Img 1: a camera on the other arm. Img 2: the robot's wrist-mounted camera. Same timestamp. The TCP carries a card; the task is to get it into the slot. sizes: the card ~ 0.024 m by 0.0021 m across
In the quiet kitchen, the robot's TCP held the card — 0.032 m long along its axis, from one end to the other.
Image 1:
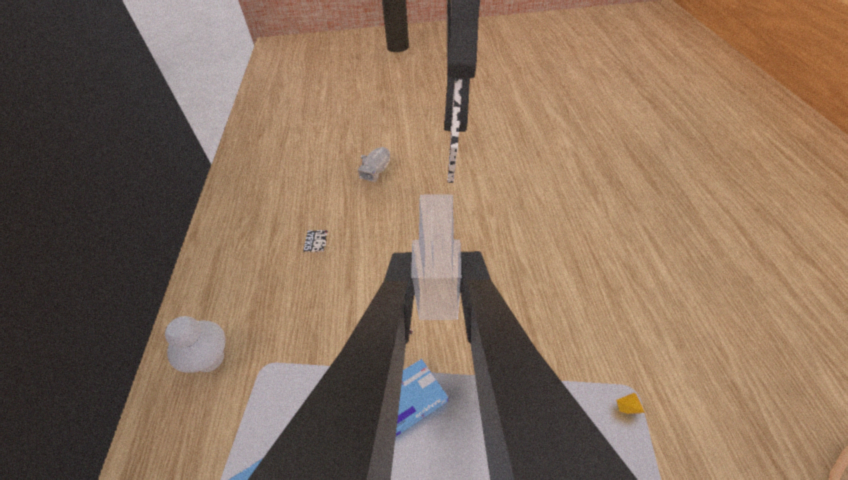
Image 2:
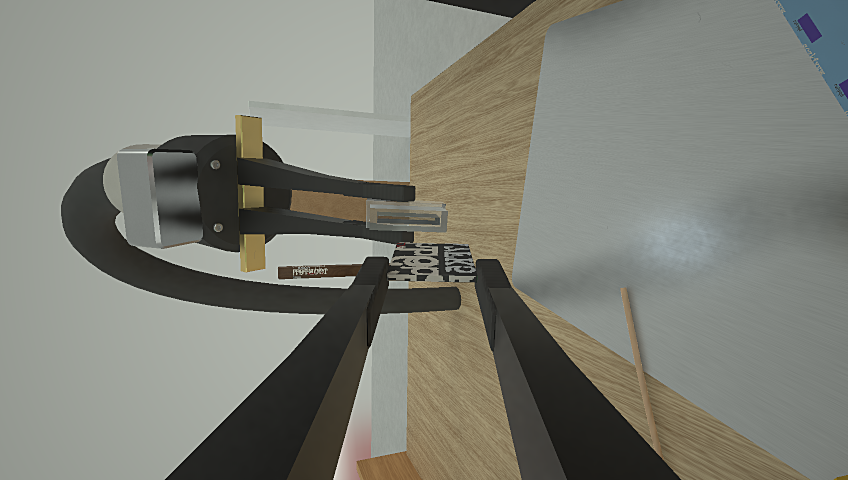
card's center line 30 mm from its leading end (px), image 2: (431, 275)
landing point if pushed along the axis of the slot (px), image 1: (453, 232)
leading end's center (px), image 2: (432, 246)
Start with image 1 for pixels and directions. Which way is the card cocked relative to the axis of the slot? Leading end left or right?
left
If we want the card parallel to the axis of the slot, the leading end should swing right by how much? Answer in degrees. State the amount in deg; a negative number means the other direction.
4
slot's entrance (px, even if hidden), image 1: (437, 223)
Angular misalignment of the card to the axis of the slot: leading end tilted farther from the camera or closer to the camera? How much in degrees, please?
farther, 8°
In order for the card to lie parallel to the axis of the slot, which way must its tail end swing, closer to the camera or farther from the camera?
farther
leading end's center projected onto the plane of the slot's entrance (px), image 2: (423, 233)
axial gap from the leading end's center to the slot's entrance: 25 mm
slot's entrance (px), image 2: (409, 220)
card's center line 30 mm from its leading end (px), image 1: (456, 91)
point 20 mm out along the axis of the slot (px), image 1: (437, 167)
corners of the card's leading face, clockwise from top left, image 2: (397, 242), (468, 243), (468, 249), (397, 248)
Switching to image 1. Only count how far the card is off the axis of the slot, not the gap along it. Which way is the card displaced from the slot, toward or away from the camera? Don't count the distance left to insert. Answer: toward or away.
away
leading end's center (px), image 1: (452, 167)
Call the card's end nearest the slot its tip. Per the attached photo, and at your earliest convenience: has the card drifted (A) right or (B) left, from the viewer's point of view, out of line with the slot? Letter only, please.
A
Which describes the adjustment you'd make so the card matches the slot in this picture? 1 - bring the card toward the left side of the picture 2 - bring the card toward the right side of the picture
1
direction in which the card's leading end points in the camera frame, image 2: [0.03, -0.25, 0.97]
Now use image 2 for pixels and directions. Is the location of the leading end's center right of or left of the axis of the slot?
right
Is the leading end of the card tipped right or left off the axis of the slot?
right
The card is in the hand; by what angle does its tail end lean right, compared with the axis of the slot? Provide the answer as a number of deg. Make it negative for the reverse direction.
-8
